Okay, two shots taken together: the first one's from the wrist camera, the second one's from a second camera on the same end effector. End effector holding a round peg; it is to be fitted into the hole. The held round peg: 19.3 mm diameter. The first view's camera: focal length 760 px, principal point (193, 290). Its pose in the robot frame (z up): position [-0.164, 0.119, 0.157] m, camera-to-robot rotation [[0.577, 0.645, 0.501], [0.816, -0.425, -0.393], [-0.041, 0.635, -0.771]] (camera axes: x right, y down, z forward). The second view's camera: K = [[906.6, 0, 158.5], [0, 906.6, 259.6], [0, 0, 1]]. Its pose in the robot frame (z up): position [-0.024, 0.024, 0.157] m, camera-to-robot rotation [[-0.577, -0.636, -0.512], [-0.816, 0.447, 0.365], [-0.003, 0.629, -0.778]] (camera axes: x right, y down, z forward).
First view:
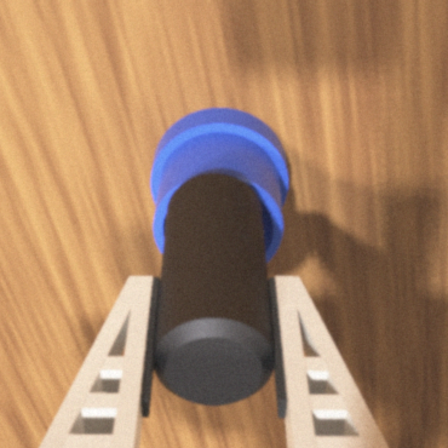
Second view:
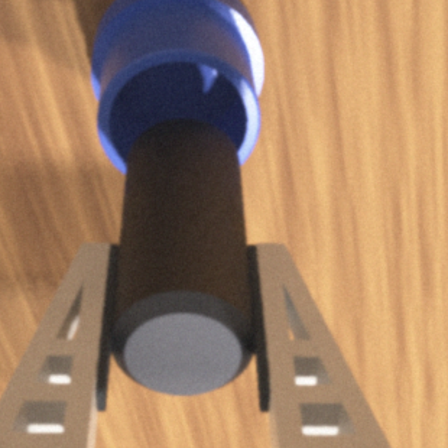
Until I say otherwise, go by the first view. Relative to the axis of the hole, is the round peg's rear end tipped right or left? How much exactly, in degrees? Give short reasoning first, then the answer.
Tip at (214, 209)
30 mm back along its center line: (213, 304)
If it were straight, that would be at (210, 305)
The difference has a component of 3.3 px right
At about 5.79 px/mm, that's 3.3 / 5.79 = 0.6 mm
Its rear end leans asin(0.6 / 30) = 1° that way, so its tip points left
Final answer: right, 1°
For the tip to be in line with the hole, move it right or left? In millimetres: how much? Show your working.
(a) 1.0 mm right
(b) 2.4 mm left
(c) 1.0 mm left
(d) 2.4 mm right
Tip at (214, 209), hole at (217, 231)
Gap along the axis ≈ 1.3 mm
Pushed straight in, it lands at (214, 205)
Its miss has a component of 4.6 px left
Scale that way ≈ 4.83 px/mm
Offset = 4.6 / 4.83 = 1.0 mm
Final answer: a
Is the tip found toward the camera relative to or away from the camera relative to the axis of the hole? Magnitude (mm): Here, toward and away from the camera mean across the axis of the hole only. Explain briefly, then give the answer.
The first view: tip at (214, 209), hole at (217, 231)
The second view: tip at (183, 161), hole at (178, 125)
Let g be the gap along the axis, d the offset away from the first view's camera, and s the offset to the right in the first view
s ≈ -1.0 mm
In the first view it looks -4.5 mm out along the axis: 0.57 g + 0.82 d = -4.5
In the second view it looks 6.1 mm out along the axis: 0.51 g - 0.86 d - 0.04 s = 6.1
Solving: g = 1.2 mm, d = -6.3 mm
Final answer: toward, 6.3 mm
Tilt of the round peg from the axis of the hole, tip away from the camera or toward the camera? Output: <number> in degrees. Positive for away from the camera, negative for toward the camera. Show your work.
Tip at (214, 209)
30 mm back along its center line: (213, 304)
If it were straight, that would be at (210, 305)
The difference has a component of 0.6 px toward the camera
At about 4.4 px/mm, that's 0.6 / 4.4 = 0.1 mm
Its rear end leans asin(0.1 / 30) = 0° that way
Final answer: 0
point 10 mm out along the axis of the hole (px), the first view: (217, 260)
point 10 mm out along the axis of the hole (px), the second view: (179, 157)
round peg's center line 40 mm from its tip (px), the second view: (182, 322)
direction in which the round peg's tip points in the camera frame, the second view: [0.02, -0.63, 0.77]
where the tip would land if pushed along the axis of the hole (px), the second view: (183, 157)
